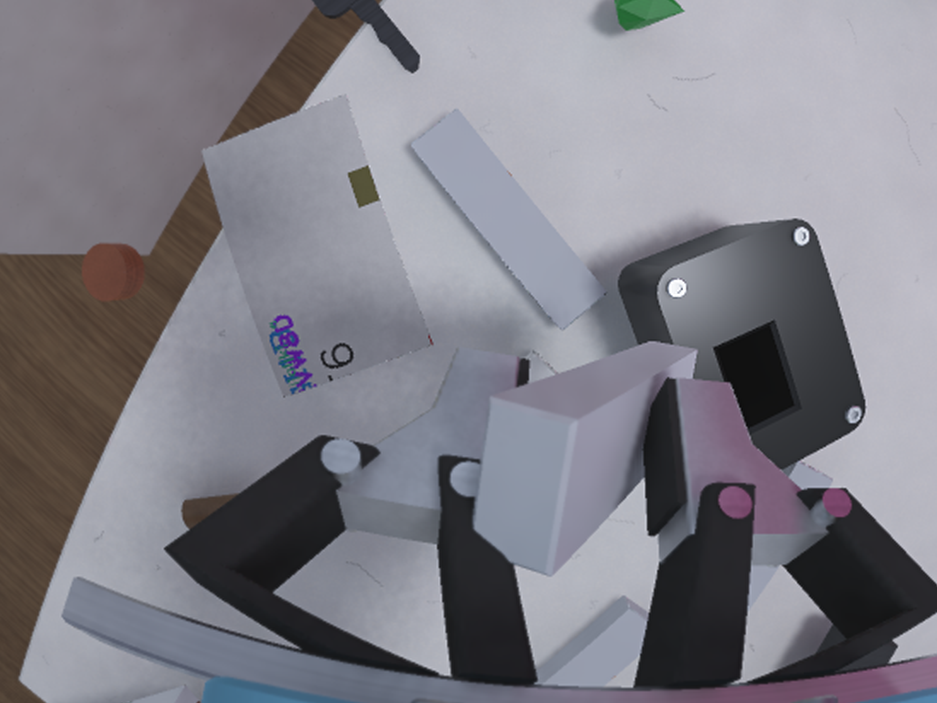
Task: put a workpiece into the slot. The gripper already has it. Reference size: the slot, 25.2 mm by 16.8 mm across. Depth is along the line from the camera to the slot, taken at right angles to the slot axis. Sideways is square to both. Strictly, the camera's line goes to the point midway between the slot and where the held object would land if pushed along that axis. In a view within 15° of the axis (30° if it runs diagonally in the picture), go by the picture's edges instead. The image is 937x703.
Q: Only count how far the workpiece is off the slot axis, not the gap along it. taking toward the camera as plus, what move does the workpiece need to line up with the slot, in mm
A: -34 mm
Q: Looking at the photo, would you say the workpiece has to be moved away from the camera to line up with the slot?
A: Yes
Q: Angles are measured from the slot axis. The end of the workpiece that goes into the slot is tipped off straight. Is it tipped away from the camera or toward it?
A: away
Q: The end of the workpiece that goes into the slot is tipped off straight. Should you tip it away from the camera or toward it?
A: toward
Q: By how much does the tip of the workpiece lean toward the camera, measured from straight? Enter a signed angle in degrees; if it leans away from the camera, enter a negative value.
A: -27.0°
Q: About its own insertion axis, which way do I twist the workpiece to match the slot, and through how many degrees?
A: Counterclockwise, through 29.3 degrees.
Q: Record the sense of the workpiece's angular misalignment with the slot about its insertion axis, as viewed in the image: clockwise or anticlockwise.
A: clockwise
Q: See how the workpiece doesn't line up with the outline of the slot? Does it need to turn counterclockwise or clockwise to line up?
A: counterclockwise
